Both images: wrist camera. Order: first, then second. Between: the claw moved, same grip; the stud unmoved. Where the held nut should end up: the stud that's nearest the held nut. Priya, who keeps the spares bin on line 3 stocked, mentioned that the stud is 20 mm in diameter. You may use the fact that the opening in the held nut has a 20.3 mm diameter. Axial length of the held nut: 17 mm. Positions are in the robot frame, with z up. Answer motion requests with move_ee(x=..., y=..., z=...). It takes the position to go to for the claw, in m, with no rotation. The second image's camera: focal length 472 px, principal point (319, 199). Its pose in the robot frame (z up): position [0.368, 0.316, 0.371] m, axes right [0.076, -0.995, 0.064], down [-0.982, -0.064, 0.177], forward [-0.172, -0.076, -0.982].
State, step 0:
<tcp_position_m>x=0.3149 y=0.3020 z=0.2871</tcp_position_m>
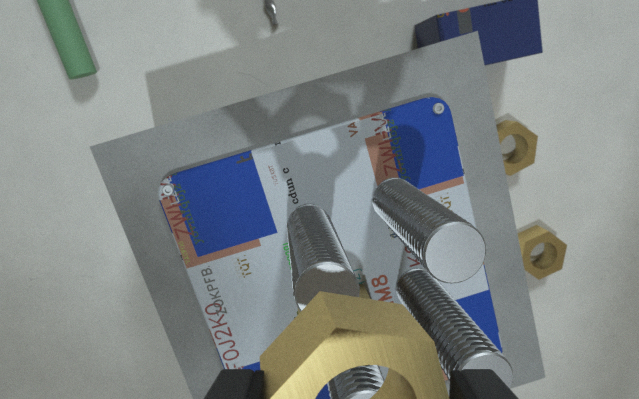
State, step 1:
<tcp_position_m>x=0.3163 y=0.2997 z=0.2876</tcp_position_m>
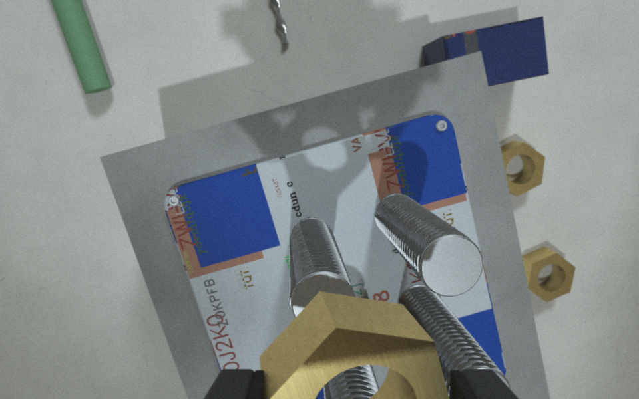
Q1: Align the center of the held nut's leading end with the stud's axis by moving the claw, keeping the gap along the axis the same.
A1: move_ee(x=0.3148, y=0.3013, z=0.2876)
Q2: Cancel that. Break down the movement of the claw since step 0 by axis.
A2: x=0.0014 y=-0.0023 z=0.0005
